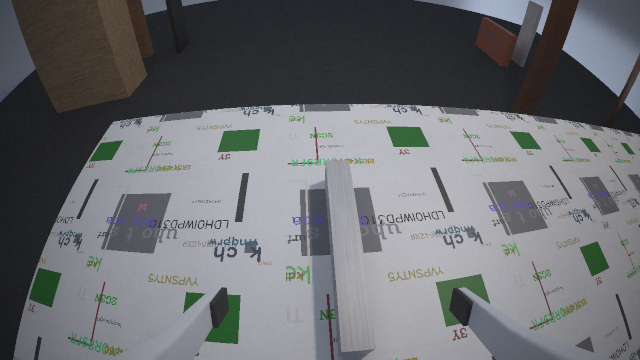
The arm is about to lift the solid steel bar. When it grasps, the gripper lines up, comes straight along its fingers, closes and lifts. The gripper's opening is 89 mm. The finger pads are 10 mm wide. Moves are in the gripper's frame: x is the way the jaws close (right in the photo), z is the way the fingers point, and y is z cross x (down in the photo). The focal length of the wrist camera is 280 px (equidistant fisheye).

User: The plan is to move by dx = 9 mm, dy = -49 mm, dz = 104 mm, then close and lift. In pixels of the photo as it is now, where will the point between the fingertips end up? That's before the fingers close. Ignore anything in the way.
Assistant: [346, 170]

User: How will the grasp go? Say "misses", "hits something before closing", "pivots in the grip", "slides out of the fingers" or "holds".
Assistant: misses
